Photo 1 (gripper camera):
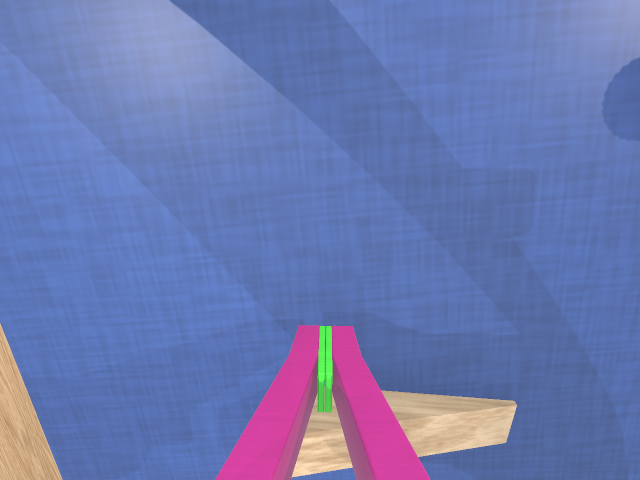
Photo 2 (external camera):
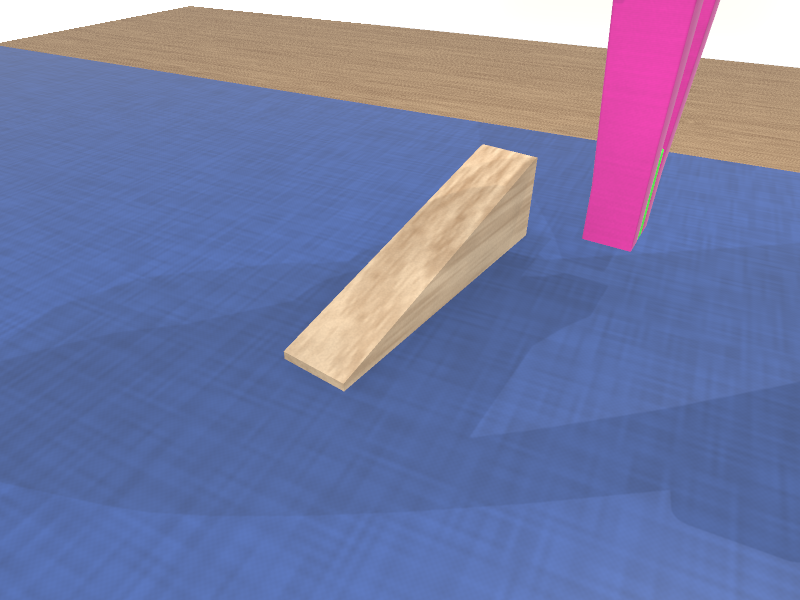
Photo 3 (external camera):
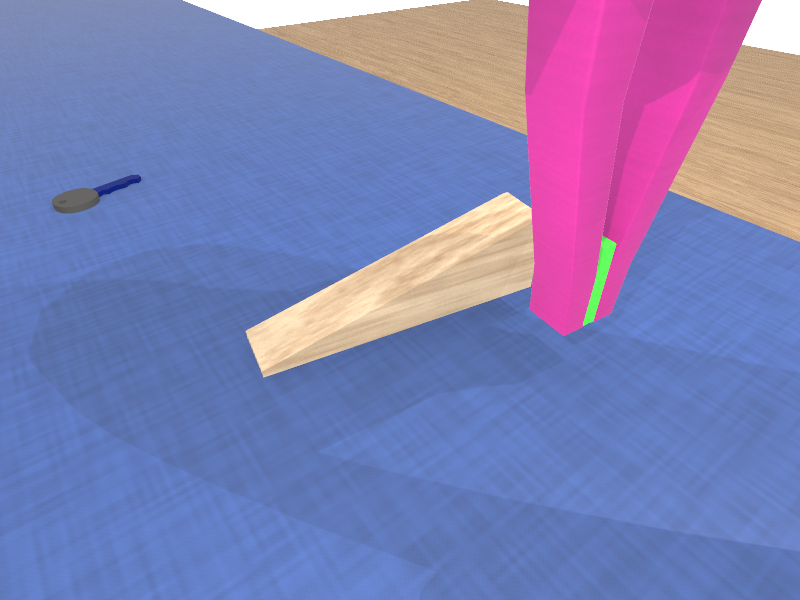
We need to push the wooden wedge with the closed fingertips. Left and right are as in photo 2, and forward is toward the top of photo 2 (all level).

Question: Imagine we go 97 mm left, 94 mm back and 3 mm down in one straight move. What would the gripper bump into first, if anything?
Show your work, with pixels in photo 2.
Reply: Path of the gripper's tip: (614, 231) to (297, 445)
Height above the table: 23 mm to 20 mm
Nothing is in the way.
Answer: Nothing
